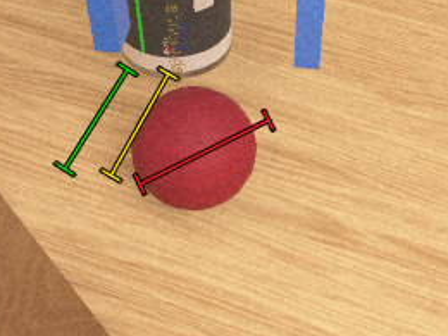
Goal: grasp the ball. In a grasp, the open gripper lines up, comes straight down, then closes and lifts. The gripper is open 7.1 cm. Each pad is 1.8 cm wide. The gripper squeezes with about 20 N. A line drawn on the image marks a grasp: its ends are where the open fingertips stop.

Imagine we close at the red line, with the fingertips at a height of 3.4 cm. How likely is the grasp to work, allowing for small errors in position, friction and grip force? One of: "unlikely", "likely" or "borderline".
likely
